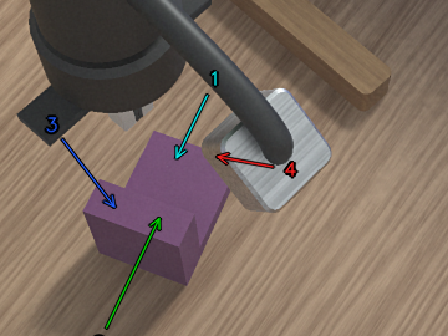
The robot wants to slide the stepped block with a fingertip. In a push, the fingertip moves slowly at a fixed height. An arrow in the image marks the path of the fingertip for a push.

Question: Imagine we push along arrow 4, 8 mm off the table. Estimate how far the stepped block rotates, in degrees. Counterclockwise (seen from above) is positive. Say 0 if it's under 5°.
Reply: 21
